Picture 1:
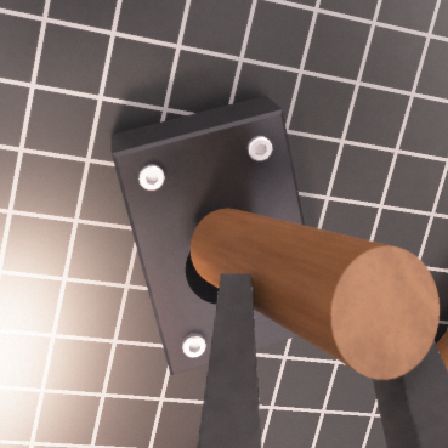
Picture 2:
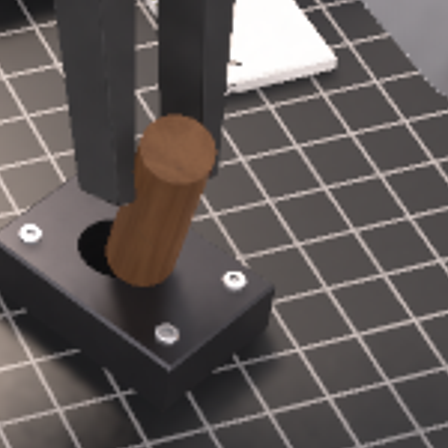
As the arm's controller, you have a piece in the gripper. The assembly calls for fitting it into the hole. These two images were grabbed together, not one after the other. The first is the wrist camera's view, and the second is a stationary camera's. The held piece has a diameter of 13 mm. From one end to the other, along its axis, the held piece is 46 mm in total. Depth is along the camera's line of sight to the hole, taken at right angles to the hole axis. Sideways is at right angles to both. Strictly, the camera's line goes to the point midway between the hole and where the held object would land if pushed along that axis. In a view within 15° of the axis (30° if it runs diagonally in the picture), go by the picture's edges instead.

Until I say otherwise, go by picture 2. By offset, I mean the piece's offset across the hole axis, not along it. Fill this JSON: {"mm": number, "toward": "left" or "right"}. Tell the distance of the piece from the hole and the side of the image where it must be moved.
{"mm": 4.3, "toward": "left"}
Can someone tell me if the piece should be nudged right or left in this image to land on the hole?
It should be nudged left.
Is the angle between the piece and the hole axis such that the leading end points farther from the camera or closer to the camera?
farther
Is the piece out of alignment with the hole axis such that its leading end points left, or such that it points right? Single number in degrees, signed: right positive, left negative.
-4
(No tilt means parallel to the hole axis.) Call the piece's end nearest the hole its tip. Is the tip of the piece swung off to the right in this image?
No.
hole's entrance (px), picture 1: (227, 266)
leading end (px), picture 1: (226, 246)
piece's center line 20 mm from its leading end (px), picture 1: (277, 267)
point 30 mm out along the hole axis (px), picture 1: (271, 378)
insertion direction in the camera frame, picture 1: [-0.18, -0.20, 0.96]
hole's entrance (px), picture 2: (118, 248)
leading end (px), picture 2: (141, 253)
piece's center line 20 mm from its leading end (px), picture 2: (156, 209)
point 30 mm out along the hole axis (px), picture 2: (135, 134)
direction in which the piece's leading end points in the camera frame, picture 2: [0.01, 0.49, 0.87]
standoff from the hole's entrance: 3.2 mm
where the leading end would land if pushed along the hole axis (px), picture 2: (139, 265)
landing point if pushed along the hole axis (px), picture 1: (222, 238)
